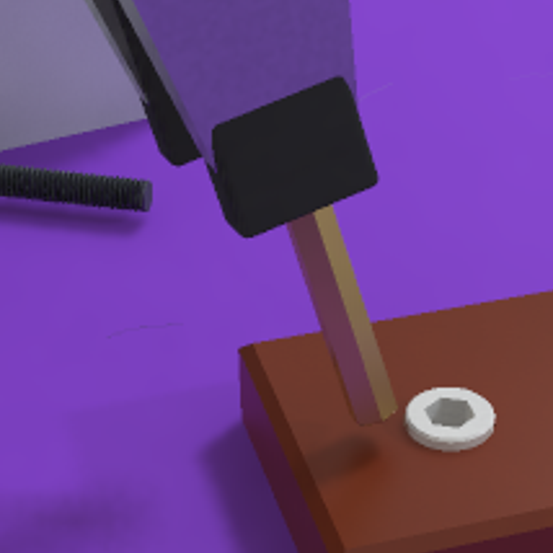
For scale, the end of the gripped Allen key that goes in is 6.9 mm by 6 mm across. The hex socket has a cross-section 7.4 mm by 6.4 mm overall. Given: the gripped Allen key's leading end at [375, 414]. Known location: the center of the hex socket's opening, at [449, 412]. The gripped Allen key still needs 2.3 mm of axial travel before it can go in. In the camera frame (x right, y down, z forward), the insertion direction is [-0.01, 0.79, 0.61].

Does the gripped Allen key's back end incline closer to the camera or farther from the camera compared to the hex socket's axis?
Farther
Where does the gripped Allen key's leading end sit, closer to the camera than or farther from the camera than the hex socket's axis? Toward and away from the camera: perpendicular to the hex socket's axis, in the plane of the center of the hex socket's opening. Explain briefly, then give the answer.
Lower end at [375, 414], hex socket at [449, 412]
Gap along the axis ≈ 2.3 mm
Pushed straight in, it lands at [375, 427]
Its miss has a component of 16.5 px closer to the camera
Scale that way ≈ 4.39 px/mm
Offset = 16.5 / 4.39 = 3.8 mm
Answer: Closer
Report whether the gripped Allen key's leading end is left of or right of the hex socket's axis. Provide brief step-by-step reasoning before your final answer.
Lower end at [375, 414], hex socket at [449, 412]
Gap along the axis ≈ 2.3 mm
Pushed straight in, it lands at [375, 427]
Its miss has a component of 74.5 px left
Scale that way ≈ 7.14 px/mm
Offset = 74.5 / 7.14 = 10.4 mm
Answer: Left
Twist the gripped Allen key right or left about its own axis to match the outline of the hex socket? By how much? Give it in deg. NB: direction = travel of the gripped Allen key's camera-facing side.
4° left
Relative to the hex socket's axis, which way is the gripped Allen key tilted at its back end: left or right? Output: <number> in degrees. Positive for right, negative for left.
-17
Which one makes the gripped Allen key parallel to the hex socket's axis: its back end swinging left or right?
Right
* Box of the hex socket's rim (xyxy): [425, 397, 474, 427]
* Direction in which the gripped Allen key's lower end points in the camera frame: [0.28, 0.84, 0.46]
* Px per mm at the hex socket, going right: 7.1
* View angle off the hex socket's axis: 52°
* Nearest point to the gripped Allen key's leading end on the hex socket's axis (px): [450, 399]
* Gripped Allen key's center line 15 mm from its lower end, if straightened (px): [375, 326]
